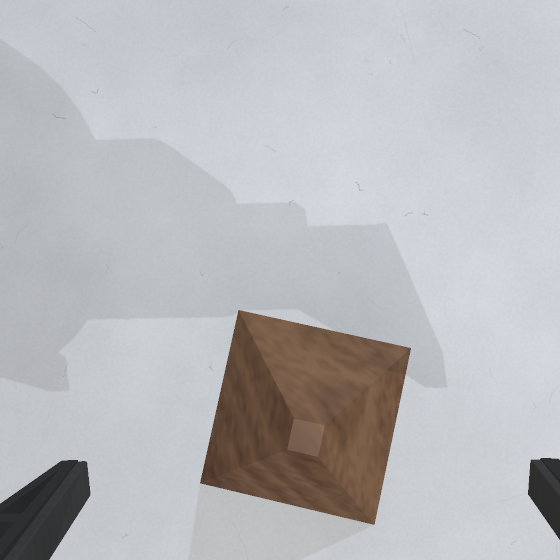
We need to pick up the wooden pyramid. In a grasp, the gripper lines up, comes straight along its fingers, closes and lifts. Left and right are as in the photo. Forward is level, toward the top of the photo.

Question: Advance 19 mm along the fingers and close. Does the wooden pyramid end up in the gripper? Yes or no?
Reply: No
